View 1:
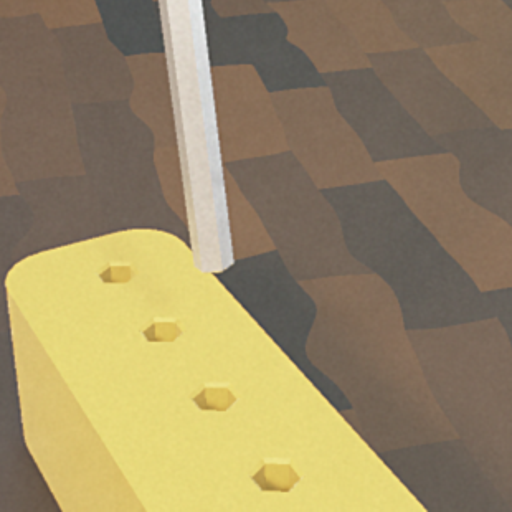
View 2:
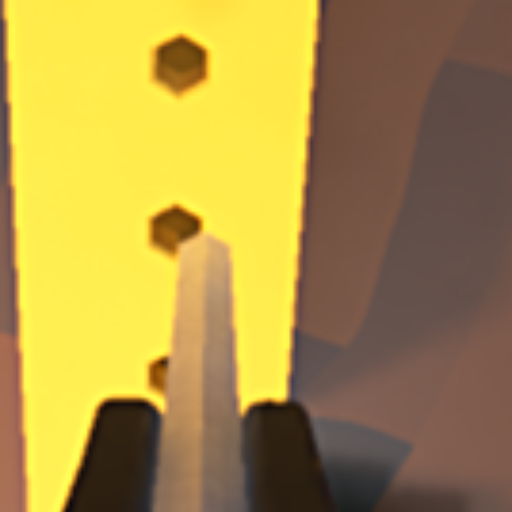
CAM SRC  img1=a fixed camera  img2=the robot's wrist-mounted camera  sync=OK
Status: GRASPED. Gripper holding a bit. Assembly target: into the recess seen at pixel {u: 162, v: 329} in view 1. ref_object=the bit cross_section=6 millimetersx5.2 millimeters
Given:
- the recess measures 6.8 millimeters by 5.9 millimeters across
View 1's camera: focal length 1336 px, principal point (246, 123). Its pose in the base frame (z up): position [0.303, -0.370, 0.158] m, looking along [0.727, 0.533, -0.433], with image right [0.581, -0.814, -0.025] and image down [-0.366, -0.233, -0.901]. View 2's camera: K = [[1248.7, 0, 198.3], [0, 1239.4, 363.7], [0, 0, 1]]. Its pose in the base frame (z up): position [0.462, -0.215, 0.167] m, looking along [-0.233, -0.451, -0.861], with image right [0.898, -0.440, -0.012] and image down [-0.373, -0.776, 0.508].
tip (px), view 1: (214, 266)
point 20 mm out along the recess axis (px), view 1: (155, 223)
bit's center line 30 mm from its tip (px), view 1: (189, 72)
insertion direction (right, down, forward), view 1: [0.03, 0.90, 0.43]
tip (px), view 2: (205, 258)
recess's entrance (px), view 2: (180, 64)
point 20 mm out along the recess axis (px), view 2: (175, 127)
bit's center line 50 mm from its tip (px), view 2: (201, 457)
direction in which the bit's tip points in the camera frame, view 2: [0.01, -0.34, 0.94]
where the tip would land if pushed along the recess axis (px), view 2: (206, 187)
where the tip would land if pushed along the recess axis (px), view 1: (218, 370)
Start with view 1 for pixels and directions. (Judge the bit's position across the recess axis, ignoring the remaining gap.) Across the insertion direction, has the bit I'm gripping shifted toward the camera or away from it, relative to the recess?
It has shifted toward the camera.
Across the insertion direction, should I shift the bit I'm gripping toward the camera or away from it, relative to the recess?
I should shift it away from the camera.
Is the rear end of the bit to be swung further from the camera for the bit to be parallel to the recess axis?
no
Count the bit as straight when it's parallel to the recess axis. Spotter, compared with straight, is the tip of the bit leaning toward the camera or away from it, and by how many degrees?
Toward the camera, 10°
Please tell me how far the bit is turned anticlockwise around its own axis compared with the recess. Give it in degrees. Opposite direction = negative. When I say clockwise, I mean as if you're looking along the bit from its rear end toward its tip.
1
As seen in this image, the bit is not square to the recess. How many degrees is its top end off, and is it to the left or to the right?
4 degrees, to the left
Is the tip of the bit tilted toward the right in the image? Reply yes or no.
yes
